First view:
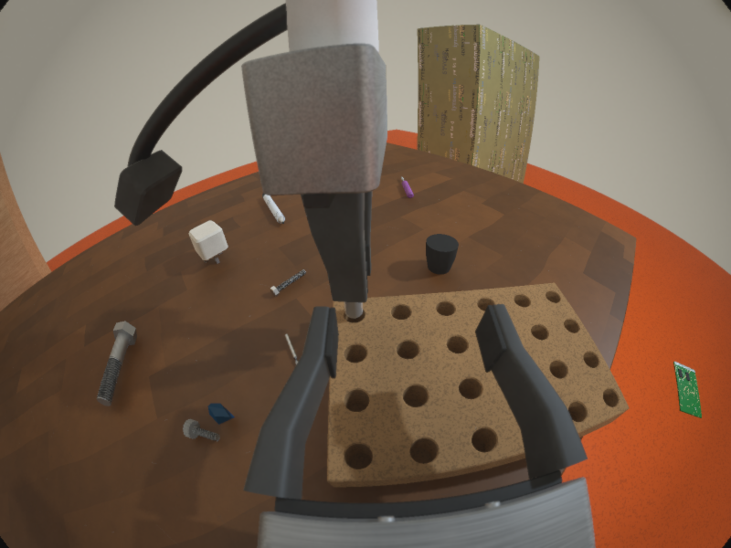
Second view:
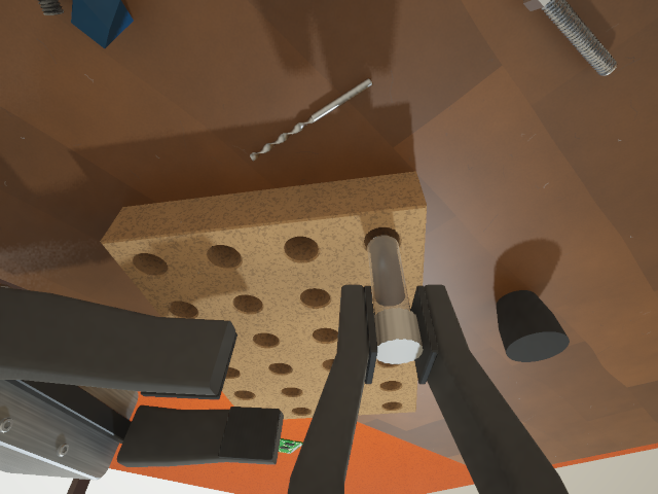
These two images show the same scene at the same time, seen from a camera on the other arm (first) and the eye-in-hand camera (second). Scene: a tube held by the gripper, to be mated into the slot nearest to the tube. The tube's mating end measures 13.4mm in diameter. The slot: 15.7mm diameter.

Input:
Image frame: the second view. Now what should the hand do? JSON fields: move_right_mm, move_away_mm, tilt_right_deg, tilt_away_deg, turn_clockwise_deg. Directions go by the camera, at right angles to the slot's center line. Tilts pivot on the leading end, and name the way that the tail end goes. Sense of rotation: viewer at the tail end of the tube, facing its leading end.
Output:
{"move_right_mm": -0.1, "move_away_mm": 0.1, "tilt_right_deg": 0, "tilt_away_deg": 0, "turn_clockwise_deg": 0}
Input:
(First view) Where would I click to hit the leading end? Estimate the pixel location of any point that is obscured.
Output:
(354, 312)
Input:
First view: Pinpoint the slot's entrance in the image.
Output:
(354, 314)
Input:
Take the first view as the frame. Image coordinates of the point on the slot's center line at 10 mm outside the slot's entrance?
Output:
(353, 305)
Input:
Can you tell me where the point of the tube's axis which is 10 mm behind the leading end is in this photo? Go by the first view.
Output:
(353, 303)
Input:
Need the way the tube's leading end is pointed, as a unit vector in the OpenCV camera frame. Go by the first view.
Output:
[0.04, 0.77, 0.63]
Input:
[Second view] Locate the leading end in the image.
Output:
(382, 245)
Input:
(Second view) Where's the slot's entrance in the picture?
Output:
(382, 241)
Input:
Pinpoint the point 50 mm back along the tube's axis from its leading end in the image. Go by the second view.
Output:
(397, 349)
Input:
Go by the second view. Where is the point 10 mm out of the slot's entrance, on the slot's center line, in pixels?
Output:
(384, 258)
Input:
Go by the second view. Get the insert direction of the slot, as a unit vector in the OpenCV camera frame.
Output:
[0.00, -0.69, 0.72]
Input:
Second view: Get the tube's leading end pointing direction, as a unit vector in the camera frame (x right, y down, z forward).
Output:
[0.00, -0.70, 0.72]
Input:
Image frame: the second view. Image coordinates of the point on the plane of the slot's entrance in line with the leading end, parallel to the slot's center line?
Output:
(382, 241)
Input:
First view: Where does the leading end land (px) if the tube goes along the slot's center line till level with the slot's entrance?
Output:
(354, 314)
